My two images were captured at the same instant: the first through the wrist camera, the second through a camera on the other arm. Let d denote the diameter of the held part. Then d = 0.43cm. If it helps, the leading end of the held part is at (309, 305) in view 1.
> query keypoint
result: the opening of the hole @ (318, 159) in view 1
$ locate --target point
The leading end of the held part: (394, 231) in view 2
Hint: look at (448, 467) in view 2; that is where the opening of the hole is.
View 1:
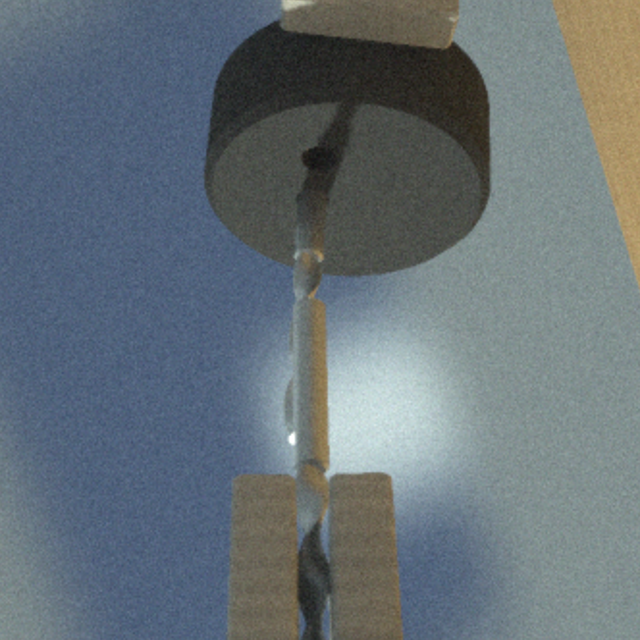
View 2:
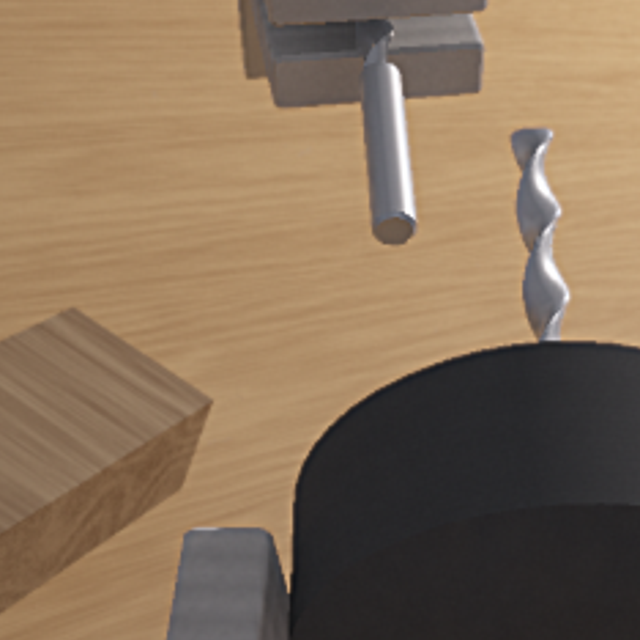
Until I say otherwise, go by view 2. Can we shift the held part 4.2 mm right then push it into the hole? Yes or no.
No. Tilt the held part's tail end 3.2 deg right and 3.8 deg towards the camera, pivoting on its leading end. Then make that move, and slide it straight in.
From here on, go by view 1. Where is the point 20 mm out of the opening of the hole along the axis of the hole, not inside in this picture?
(311, 275)
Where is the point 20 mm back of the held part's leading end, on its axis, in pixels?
(311, 440)
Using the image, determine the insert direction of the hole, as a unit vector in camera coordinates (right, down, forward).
[0.05, -0.91, 0.41]
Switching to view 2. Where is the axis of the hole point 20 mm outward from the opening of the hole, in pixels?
(441, 289)
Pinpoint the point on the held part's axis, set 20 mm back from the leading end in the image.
(382, 100)
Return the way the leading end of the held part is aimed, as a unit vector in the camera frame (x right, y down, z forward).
[0.13, 0.77, -0.62]
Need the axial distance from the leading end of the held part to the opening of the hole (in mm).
27.5
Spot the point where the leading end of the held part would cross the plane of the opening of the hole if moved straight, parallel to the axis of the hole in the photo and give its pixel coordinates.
(397, 468)
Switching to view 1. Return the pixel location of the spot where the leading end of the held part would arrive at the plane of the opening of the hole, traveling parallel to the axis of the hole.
(320, 139)
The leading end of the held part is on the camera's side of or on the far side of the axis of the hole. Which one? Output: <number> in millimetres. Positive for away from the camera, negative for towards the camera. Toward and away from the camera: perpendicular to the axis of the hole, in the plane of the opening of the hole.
-4.2
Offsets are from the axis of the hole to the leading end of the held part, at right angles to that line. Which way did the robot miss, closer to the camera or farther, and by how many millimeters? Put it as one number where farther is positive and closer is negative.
-4.2 mm
